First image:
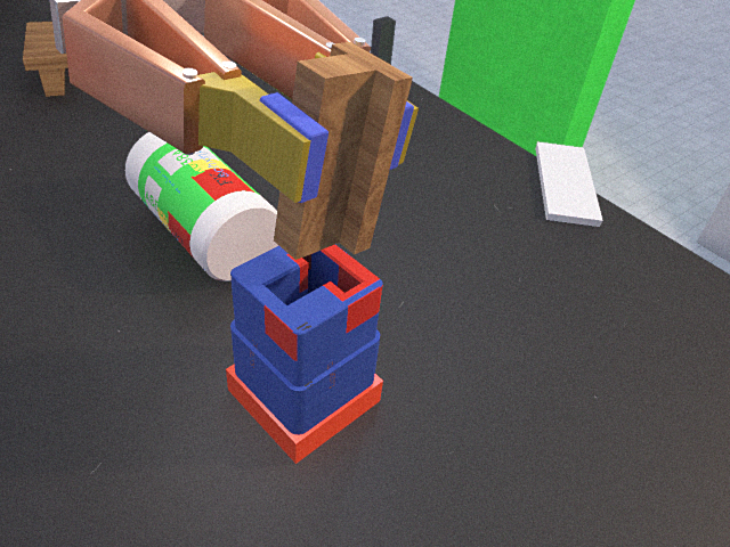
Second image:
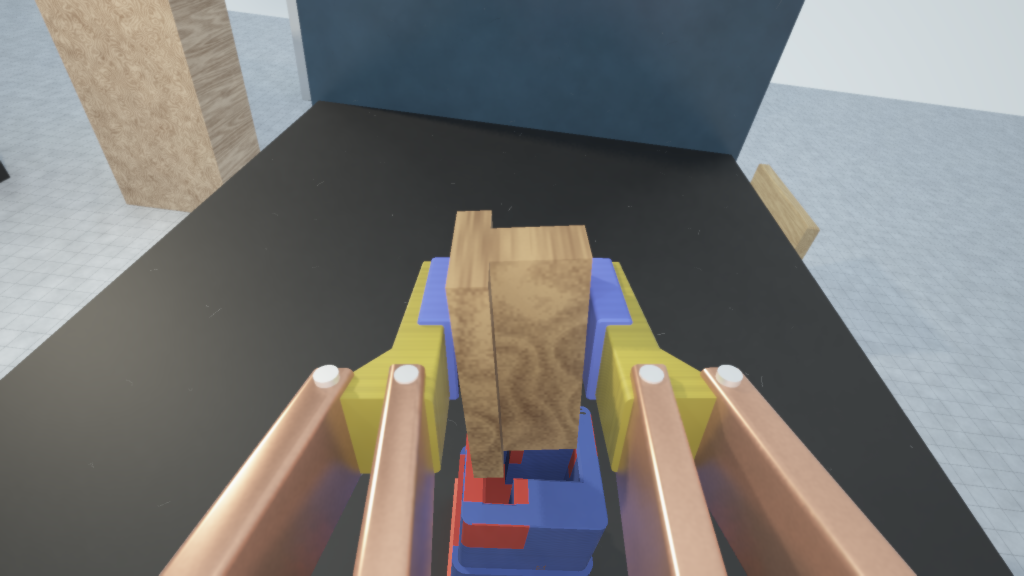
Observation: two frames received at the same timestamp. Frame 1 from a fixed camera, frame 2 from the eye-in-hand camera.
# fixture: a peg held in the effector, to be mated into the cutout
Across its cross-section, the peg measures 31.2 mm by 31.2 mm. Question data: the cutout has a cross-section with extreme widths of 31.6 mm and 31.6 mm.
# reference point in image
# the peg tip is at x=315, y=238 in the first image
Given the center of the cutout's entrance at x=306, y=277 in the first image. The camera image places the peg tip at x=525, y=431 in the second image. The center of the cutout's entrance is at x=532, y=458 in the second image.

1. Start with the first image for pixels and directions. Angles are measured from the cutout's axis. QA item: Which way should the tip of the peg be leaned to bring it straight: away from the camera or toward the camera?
The tip should be leaned 4° away from the camera.
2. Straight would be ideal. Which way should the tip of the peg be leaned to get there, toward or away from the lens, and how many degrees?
Away from the lens, 4°
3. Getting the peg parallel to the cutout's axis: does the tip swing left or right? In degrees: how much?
Right, 7°
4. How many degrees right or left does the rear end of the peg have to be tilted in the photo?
7° left.
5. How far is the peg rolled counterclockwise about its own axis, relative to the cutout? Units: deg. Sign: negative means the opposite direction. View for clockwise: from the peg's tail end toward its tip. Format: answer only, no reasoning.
0
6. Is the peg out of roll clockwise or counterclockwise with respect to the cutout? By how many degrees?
0°
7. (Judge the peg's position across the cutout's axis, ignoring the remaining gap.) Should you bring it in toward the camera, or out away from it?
In toward the camera
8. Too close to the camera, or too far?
Too far.
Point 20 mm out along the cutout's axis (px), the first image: x=307, y=239
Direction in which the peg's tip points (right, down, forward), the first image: [-0.20, 0.77, 0.61]
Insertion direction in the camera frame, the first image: [-0.08, 0.73, 0.68]
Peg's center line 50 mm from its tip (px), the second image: x=521, y=313
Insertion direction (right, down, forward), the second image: [-0.11, 0.77, 0.63]
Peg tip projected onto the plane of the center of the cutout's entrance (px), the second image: x=519, y=460
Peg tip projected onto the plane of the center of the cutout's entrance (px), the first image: x=314, y=270
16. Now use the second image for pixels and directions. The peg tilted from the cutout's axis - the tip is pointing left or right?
Right
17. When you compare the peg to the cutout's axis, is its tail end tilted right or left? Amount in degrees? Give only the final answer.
Left, 8°
